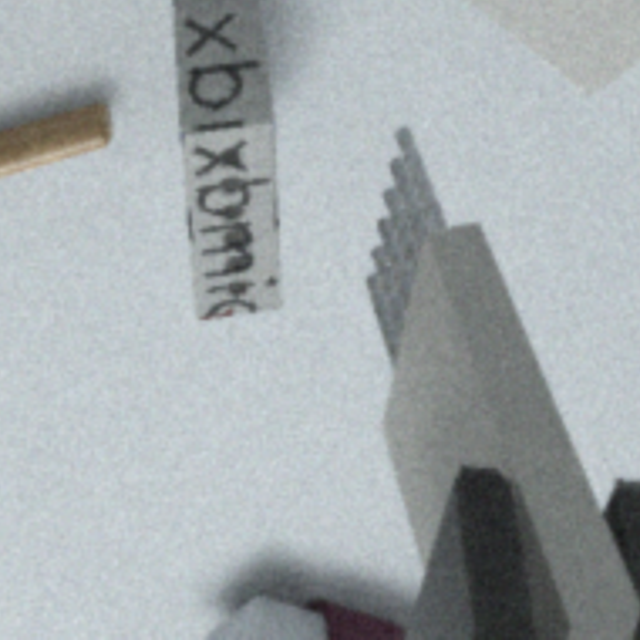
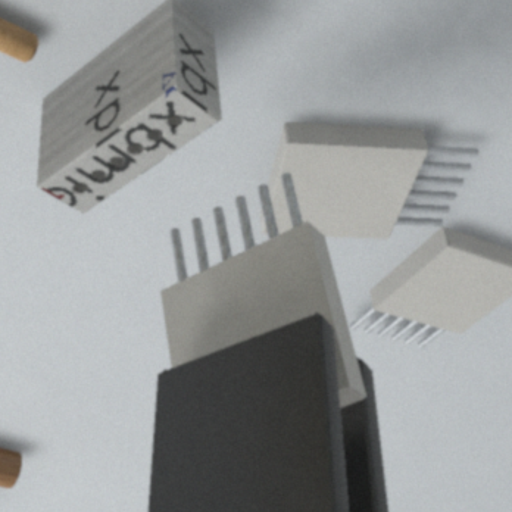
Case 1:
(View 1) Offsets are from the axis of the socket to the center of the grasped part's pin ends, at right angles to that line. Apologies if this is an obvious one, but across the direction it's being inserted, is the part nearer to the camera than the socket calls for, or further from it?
nearer
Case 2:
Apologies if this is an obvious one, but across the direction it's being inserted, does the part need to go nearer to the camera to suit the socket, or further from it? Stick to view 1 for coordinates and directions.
further
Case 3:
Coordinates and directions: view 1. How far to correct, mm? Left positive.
13.4 mm
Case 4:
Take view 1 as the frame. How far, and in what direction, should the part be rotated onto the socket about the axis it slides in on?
9 degrees counterclockwise
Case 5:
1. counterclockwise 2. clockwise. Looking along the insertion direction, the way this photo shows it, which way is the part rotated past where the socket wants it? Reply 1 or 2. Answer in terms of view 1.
2
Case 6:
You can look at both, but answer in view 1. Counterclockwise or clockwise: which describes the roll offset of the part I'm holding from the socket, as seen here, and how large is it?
Clockwise, 9°.
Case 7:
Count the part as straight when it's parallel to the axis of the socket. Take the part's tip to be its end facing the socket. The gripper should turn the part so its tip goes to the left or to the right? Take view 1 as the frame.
So the tip goes to the right.
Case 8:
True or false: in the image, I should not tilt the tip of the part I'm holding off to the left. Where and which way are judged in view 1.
True
